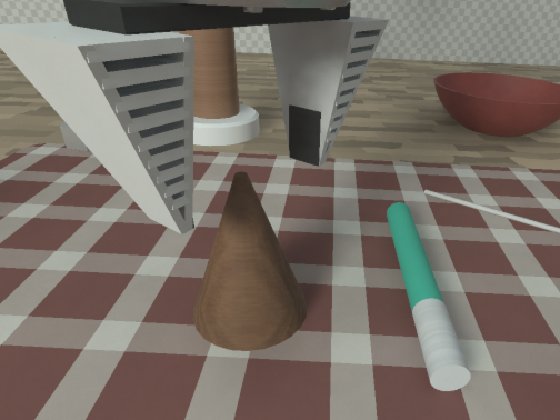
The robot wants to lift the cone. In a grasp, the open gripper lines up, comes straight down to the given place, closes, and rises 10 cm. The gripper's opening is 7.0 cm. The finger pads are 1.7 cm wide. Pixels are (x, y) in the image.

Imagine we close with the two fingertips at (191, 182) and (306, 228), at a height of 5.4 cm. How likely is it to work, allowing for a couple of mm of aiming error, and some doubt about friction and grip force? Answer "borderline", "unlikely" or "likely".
likely
